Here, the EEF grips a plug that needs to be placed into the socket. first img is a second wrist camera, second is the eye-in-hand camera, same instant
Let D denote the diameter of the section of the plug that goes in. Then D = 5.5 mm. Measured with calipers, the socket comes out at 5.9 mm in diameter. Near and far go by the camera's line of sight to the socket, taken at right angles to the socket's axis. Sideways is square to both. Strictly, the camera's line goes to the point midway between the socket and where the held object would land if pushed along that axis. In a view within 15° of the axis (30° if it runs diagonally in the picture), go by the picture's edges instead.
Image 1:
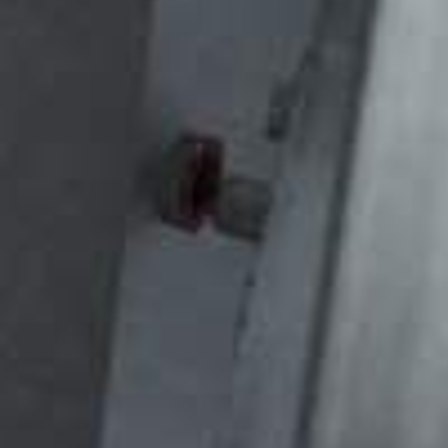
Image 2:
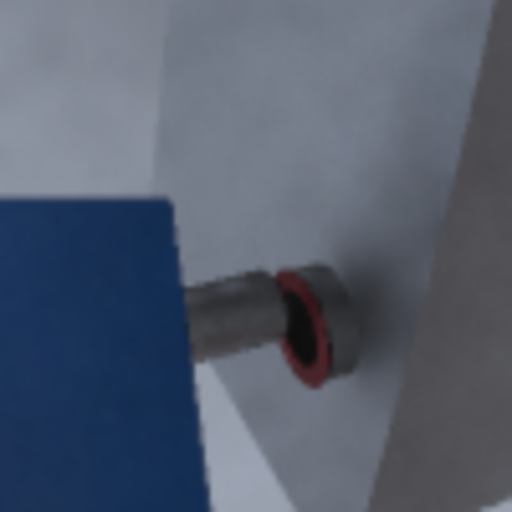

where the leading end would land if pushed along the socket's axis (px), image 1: (207, 197)
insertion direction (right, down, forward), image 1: [-0.94, -0.24, 0.24]
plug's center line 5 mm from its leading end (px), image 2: (214, 320)
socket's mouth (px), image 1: (202, 185)
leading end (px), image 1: (218, 200)
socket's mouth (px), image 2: (299, 328)
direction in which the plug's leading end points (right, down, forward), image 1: [-0.93, -0.27, 0.24]
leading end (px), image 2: (278, 302)
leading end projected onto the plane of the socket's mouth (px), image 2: (292, 298)
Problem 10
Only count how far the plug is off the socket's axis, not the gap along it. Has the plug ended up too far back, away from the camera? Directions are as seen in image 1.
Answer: Yes
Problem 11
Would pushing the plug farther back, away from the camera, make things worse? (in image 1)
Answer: Yes
